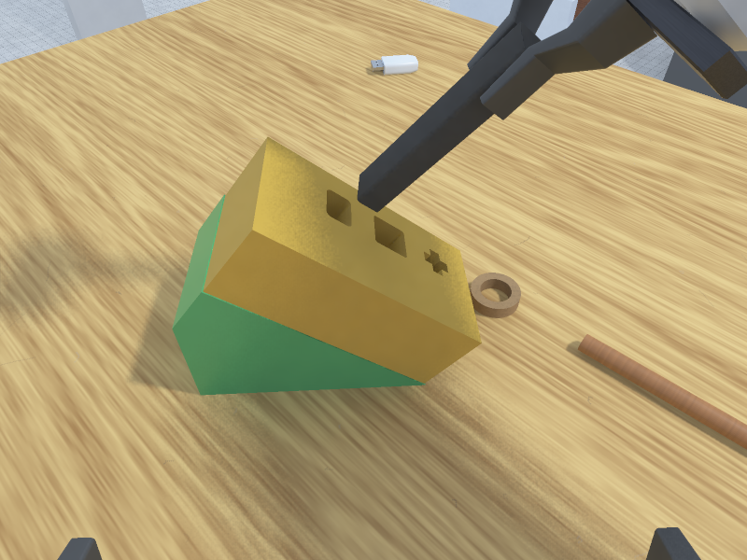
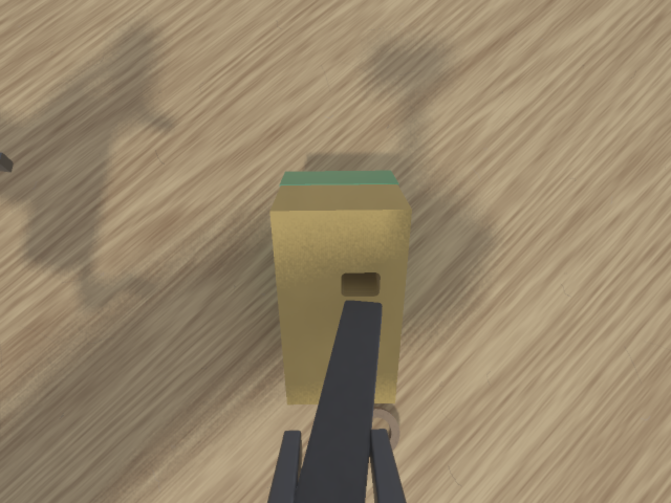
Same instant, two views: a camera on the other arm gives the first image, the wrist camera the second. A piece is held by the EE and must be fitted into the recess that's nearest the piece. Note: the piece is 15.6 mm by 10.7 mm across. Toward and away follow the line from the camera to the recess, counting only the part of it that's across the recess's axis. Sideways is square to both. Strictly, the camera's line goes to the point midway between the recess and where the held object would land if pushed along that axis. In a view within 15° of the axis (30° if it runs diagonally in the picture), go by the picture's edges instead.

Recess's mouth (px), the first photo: (339, 207)
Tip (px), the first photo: (369, 193)
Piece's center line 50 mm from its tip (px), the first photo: (459, 112)
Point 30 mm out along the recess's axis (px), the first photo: (385, 156)
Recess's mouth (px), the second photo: (360, 284)
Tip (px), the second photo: (363, 311)
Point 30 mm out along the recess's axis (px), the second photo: (366, 327)
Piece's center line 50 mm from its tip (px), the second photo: (346, 408)
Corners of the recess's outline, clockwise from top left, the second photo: (341, 273), (380, 272), (379, 296), (341, 296)
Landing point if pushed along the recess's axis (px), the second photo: (360, 295)
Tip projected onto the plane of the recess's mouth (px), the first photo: (349, 213)
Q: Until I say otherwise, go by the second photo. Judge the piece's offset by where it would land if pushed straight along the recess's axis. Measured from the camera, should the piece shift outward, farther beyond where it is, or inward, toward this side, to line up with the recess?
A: Inward
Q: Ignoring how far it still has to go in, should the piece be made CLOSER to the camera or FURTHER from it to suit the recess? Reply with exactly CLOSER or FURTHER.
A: CLOSER
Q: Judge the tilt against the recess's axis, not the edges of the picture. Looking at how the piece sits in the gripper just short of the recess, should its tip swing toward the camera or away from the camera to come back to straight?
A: Its tip should swing 1.7° toward the camera.
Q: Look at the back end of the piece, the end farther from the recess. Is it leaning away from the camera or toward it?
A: Toward it
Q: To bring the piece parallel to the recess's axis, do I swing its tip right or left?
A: Left
